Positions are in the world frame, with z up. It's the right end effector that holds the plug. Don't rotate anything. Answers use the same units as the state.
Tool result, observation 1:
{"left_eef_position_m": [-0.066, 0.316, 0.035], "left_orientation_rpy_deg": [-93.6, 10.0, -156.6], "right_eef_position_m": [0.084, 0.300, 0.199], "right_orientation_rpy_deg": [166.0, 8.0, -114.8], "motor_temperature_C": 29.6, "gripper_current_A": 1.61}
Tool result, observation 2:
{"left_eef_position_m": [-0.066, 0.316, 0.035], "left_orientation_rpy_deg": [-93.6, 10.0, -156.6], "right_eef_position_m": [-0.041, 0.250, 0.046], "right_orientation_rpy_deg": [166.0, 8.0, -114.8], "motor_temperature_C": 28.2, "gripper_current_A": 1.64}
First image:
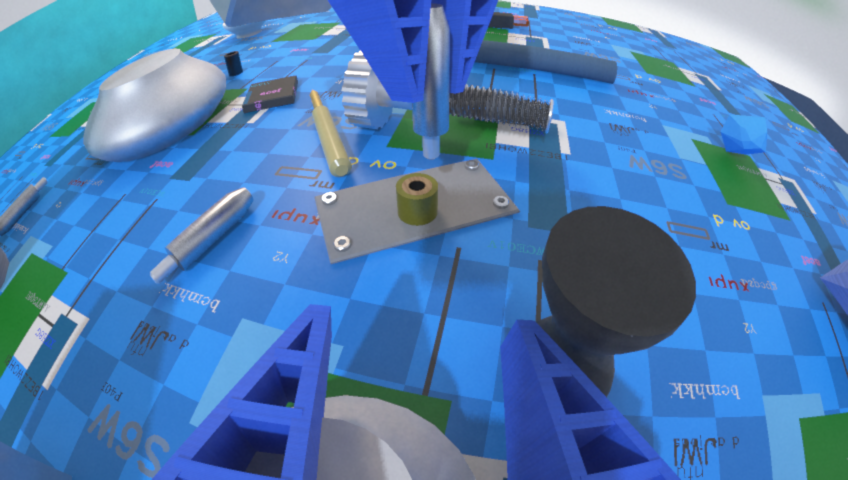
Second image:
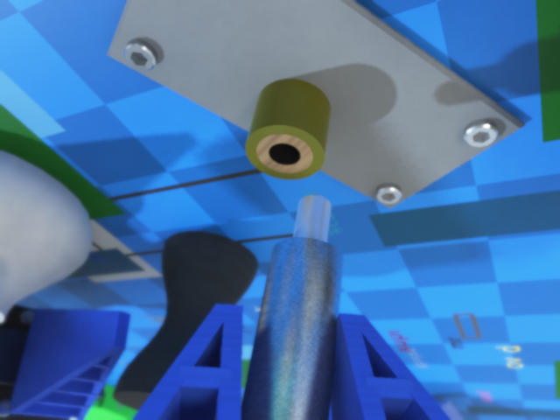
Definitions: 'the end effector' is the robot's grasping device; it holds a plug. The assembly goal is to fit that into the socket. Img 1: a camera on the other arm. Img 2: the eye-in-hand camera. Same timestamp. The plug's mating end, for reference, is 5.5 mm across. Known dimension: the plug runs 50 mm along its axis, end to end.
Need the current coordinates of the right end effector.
[-0.041, 0.250, 0.046]

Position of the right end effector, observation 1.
[0.084, 0.300, 0.199]
